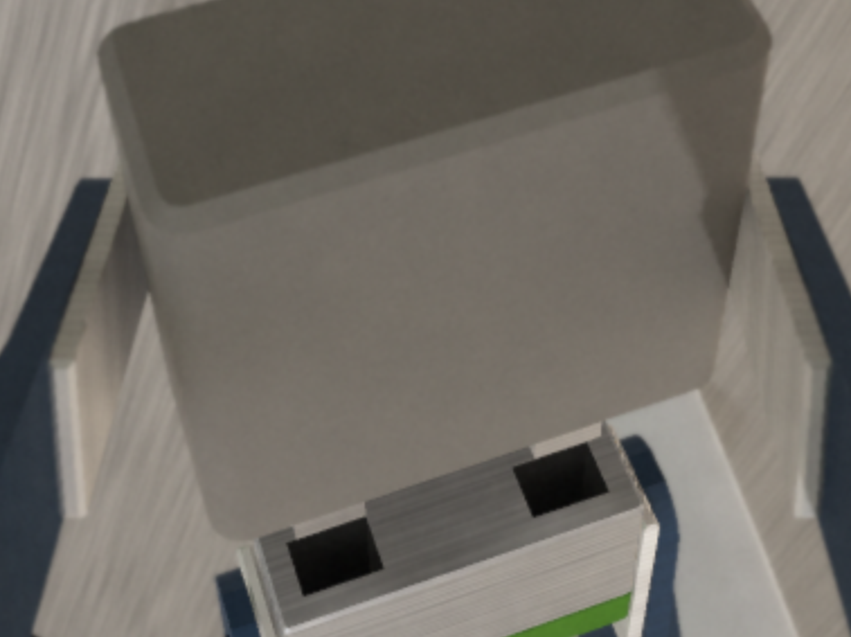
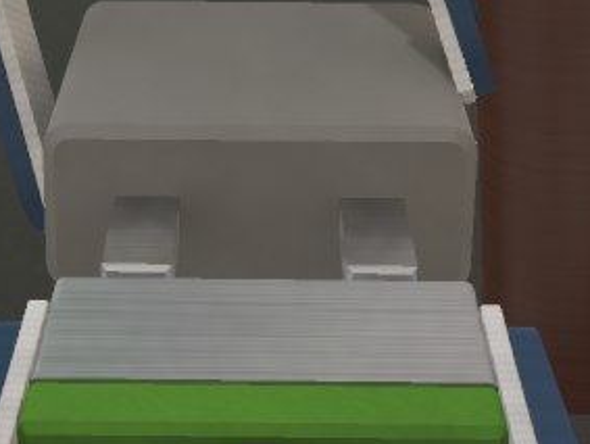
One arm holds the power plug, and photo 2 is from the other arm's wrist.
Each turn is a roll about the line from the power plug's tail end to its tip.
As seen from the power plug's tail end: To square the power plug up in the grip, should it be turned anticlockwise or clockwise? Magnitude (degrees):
19.6° clockwise
